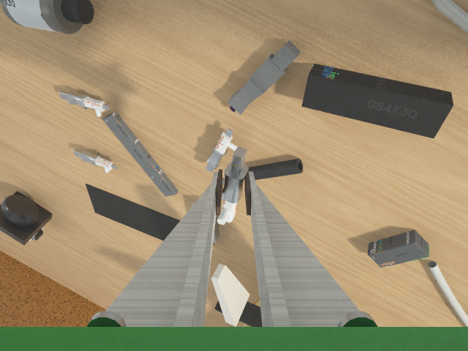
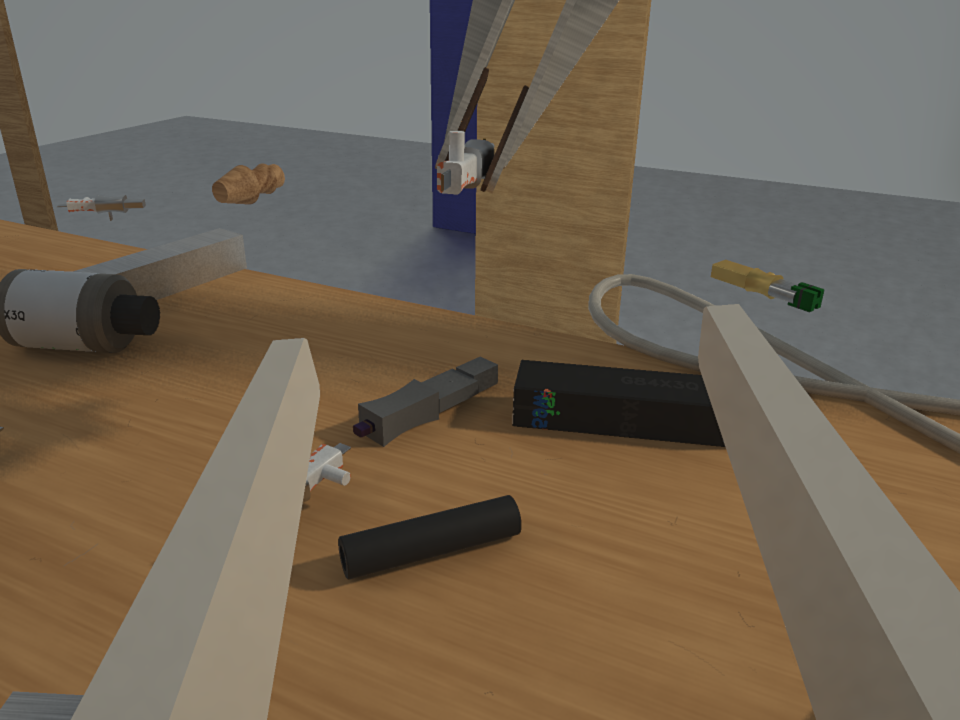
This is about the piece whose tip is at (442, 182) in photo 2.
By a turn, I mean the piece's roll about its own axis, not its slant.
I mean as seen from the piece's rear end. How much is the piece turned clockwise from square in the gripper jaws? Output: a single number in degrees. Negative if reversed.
+21

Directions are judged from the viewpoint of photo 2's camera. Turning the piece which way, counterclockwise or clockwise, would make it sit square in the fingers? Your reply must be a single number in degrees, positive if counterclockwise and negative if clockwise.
-21
